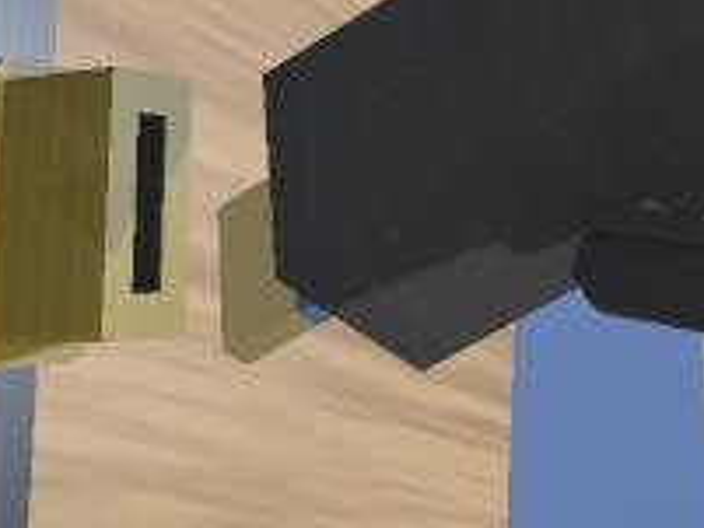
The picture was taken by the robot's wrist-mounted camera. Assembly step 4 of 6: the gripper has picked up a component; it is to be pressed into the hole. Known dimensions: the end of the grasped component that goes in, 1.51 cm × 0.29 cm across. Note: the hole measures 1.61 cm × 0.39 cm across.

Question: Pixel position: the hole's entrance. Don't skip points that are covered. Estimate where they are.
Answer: (149, 201)
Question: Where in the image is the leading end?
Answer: (229, 284)
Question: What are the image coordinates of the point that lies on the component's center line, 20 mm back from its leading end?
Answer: (407, 181)
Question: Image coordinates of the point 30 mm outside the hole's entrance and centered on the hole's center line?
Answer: (418, 180)
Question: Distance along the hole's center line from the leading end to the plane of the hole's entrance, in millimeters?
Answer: 13.2 mm
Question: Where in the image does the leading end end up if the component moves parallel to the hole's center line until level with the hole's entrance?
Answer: (112, 290)
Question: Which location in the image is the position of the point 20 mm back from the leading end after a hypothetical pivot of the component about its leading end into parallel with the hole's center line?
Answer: (425, 274)
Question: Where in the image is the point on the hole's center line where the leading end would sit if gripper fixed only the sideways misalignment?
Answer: (262, 192)
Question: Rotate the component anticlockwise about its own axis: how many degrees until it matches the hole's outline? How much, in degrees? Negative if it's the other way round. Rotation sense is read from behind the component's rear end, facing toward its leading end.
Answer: 25
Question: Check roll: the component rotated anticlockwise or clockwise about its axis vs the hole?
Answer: clockwise
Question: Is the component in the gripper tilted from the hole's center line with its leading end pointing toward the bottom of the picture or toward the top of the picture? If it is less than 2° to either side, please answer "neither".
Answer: down
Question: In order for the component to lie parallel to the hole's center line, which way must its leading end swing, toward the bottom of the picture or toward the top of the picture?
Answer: up
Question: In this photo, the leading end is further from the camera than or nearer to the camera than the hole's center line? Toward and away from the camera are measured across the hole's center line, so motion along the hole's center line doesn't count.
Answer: nearer
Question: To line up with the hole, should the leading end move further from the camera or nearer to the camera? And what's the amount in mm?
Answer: 5.6 mm further
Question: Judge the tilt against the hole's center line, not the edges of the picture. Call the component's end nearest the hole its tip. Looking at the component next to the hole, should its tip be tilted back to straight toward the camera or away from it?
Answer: Its tip should be tilted back away from the camera.
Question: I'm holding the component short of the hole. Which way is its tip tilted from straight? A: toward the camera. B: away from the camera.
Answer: A
